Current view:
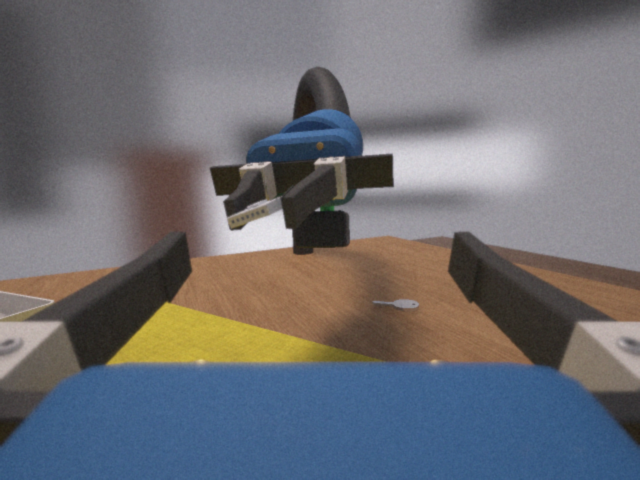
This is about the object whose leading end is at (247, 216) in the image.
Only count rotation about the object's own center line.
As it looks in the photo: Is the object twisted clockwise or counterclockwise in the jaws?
Counterclockwise
